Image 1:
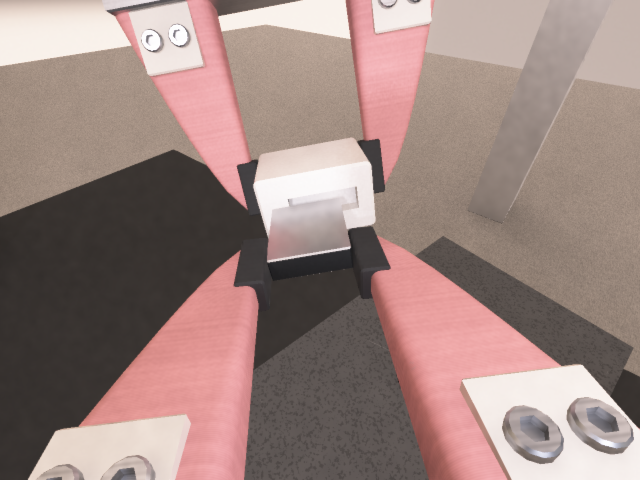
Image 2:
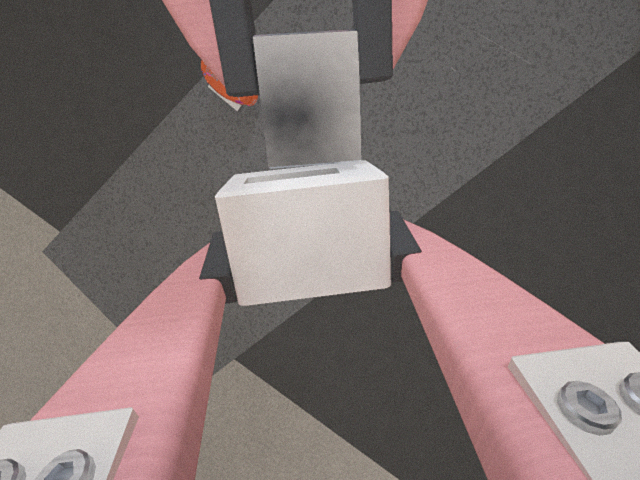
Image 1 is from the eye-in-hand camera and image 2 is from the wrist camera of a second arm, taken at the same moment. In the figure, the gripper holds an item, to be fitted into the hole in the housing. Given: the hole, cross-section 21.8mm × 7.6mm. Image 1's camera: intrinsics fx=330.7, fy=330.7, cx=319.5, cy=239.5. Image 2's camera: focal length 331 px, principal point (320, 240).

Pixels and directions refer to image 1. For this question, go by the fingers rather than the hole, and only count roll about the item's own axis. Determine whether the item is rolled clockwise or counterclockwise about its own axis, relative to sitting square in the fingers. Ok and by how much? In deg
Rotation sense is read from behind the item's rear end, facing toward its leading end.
counterclockwise, 5 degrees
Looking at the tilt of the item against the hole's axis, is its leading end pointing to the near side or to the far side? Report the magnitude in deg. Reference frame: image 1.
near side, 2 degrees
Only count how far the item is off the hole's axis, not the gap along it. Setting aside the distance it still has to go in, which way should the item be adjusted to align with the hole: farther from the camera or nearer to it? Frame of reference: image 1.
Nearer
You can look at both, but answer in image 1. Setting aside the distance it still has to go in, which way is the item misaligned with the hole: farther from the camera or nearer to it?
Farther
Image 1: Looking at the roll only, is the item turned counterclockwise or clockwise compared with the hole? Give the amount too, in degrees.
counterclockwise, 1 degree
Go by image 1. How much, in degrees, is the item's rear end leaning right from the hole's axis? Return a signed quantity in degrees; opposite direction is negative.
-2
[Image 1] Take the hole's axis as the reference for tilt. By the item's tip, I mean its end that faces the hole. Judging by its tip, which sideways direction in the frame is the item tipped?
Right
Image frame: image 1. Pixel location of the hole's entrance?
(323, 203)
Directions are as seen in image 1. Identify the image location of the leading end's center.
(307, 212)
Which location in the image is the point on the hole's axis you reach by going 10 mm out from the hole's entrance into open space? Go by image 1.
(327, 218)
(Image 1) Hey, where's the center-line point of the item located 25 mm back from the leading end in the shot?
(310, 262)
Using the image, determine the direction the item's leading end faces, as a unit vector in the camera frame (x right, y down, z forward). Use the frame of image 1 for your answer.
[-0.06, -0.57, 0.82]
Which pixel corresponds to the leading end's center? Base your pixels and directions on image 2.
(314, 163)
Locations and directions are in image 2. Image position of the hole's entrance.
(292, 175)
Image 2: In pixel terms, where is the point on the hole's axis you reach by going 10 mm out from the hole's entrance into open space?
(286, 130)
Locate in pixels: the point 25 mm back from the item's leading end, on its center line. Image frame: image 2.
(305, 42)
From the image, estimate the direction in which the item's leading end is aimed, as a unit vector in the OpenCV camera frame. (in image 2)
[0.07, 0.94, 0.34]
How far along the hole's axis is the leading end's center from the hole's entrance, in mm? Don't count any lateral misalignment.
2.0 mm
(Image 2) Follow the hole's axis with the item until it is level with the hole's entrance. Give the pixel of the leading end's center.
(315, 172)
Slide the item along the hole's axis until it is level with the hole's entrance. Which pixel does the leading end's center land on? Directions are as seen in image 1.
(307, 209)
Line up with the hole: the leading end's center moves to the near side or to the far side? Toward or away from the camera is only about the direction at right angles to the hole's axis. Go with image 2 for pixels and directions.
near side
